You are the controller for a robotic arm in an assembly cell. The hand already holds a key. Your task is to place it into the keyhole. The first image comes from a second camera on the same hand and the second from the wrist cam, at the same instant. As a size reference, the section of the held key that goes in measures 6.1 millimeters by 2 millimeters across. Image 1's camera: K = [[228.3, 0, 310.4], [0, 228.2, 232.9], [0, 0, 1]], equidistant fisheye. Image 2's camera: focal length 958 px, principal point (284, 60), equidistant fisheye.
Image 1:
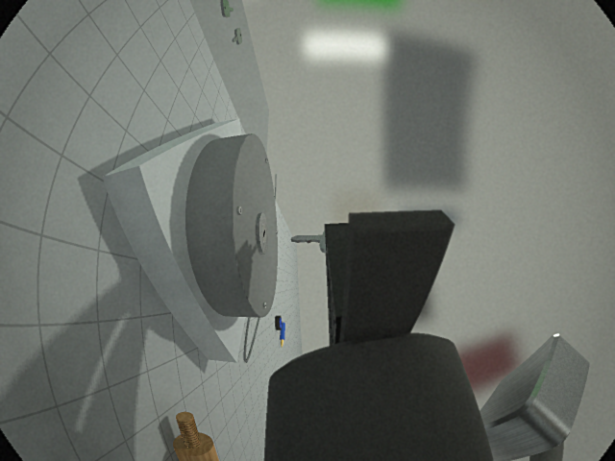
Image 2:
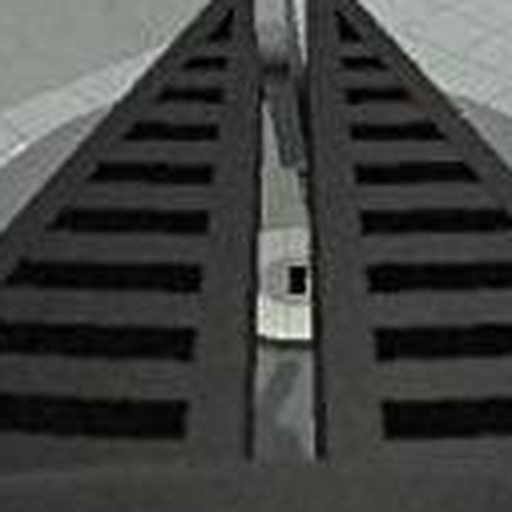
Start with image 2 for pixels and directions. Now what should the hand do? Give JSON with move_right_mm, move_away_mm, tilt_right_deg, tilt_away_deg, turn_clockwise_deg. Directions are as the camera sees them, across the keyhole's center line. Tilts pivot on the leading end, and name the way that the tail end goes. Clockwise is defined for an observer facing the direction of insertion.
{"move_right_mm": -2.1, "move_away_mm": 5.7, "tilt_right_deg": 7, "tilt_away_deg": 16, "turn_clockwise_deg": 0}

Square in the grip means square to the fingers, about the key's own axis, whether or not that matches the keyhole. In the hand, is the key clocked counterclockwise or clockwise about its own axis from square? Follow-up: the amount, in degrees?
Unclear from this view: probably between 9° clockwise and 28° counterclockwise. A closer look or another angle would help.
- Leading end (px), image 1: (291, 239)
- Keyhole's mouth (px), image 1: (264, 233)
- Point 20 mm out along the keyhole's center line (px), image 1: (295, 231)
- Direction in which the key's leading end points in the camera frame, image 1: [-0.95, 0.01, 0.30]
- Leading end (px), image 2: (312, 212)
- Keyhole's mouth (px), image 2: (297, 280)
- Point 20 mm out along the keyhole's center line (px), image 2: (298, 176)
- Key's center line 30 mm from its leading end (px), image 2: (284, 58)
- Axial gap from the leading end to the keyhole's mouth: 18 mm
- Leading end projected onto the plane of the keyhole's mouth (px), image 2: (310, 305)
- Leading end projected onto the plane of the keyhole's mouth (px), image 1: (263, 241)
